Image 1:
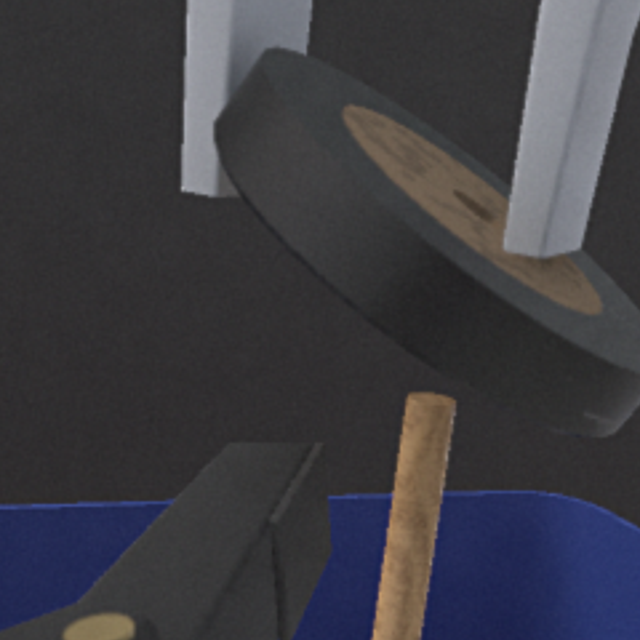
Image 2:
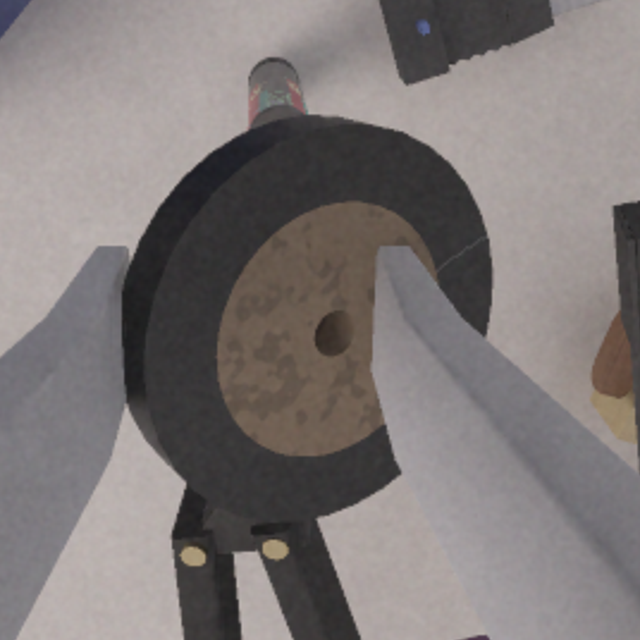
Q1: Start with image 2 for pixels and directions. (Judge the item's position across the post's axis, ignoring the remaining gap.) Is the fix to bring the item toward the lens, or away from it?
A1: Toward the lens, 9.9 mm.
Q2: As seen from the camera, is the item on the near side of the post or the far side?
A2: far
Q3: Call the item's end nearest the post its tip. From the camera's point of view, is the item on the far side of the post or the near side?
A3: The far side
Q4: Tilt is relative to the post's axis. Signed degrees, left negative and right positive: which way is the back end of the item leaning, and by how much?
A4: +30°
